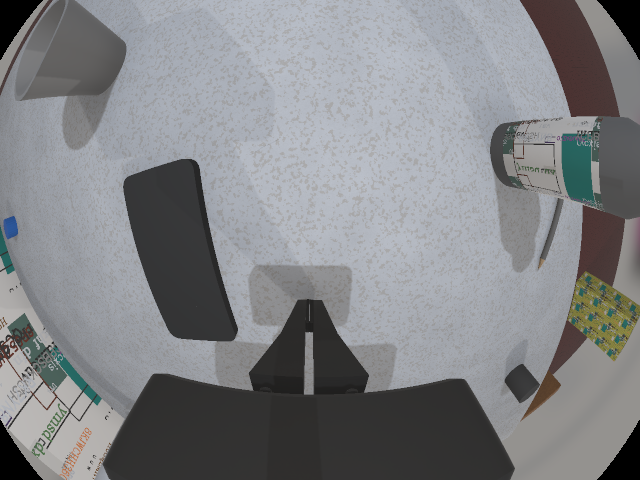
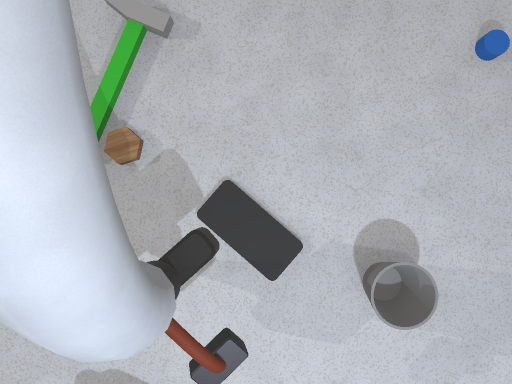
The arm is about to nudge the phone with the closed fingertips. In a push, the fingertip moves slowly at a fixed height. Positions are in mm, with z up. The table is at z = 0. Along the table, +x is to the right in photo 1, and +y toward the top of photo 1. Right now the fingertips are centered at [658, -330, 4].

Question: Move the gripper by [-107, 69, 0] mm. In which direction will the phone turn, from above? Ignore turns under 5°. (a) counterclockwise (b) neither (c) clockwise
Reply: a

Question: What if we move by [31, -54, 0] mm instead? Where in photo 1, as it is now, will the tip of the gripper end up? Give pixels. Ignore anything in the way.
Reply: [347, 353]
